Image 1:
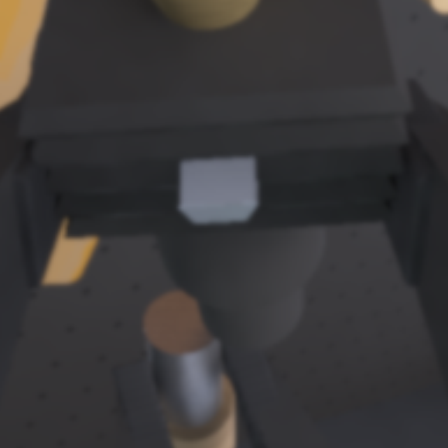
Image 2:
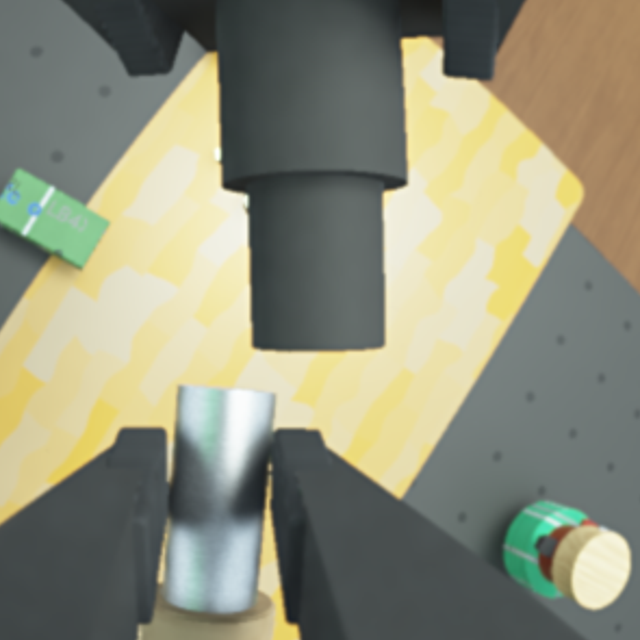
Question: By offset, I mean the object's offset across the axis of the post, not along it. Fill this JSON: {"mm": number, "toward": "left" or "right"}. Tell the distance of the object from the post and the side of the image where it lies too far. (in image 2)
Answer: {"mm": 13, "toward": "right"}
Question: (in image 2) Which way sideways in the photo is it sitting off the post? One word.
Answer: right
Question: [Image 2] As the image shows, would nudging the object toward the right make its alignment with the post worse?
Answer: Yes
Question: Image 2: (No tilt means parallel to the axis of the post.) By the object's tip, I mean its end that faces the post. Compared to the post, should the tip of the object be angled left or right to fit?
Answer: Left.
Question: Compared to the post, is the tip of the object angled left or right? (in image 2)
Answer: Right.
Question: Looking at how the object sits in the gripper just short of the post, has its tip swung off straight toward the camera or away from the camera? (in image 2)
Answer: Its tip has swung 6° away from the camera.
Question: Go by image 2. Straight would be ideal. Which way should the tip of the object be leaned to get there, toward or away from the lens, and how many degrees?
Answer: Toward the lens, 6°
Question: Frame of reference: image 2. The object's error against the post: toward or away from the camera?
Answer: Toward
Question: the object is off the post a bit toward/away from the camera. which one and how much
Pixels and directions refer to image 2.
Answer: toward, 3 mm
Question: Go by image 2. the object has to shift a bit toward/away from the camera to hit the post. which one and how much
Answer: away, 3 mm
